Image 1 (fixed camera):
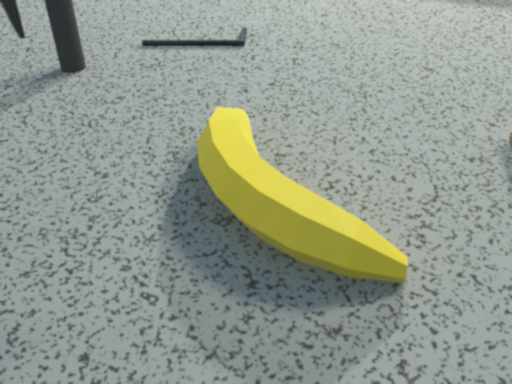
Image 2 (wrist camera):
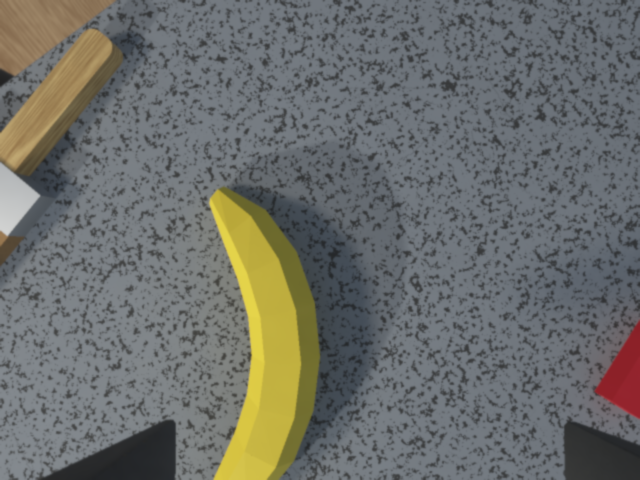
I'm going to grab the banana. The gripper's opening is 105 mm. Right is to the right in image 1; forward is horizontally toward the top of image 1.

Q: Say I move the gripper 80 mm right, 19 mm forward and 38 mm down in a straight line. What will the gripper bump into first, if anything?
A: Nothing
